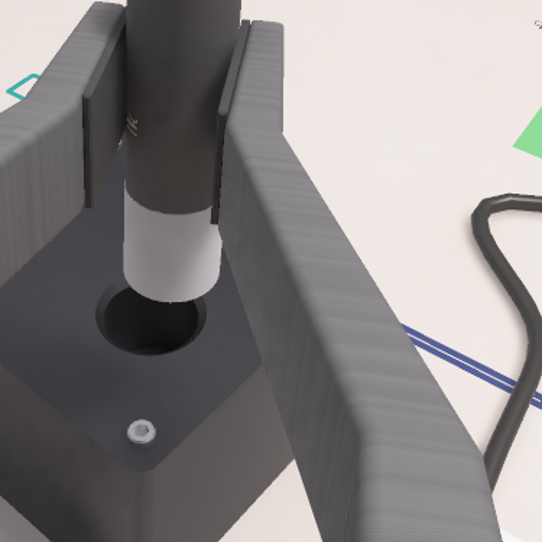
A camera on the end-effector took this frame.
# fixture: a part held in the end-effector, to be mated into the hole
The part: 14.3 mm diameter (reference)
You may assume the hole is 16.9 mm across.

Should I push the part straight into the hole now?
No. Tilt the part's rear end 3° nearer to the camera, pivoting on its tip. Shift the part 3 mm to the left and 15 mm further from the camera. Then slide it straight in.
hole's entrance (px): (151, 312)
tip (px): (171, 270)
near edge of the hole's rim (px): (150, 349)
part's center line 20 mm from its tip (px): (176, 163)
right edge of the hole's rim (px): (199, 311)
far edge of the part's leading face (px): (171, 238)
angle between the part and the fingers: 89°
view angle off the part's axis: 47°
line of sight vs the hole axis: 42°
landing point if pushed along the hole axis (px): (169, 382)
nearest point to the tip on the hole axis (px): (152, 201)
